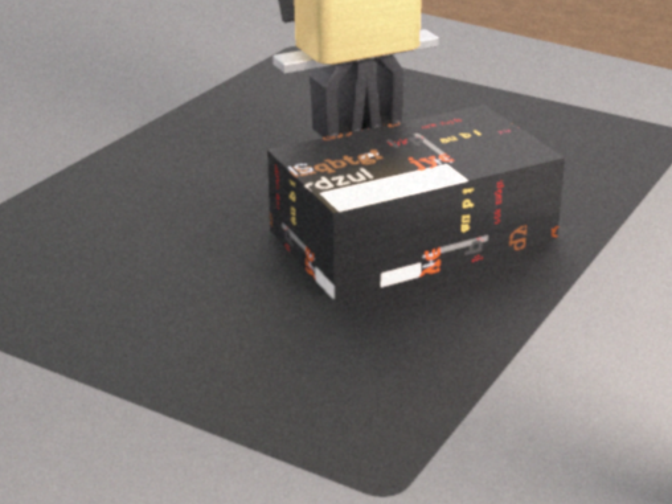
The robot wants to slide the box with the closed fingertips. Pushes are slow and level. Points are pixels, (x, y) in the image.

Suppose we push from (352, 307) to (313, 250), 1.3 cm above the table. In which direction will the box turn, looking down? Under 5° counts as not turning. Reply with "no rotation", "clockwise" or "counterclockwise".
clockwise
